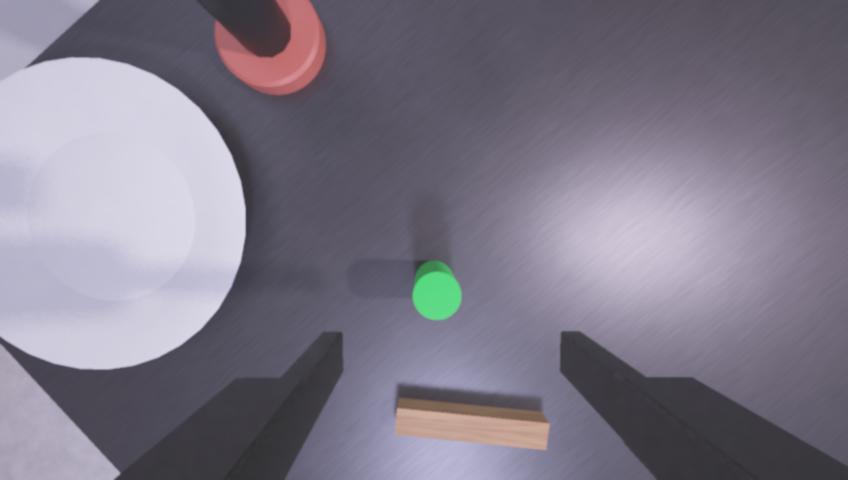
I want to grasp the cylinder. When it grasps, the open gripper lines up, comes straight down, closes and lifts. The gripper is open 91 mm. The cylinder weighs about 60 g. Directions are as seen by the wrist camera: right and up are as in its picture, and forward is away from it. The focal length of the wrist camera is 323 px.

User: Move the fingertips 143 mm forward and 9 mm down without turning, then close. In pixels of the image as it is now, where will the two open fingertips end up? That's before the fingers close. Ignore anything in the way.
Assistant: [384, 305] and [489, 305]

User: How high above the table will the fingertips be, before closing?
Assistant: 26 mm

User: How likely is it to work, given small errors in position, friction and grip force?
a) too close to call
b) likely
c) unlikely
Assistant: a
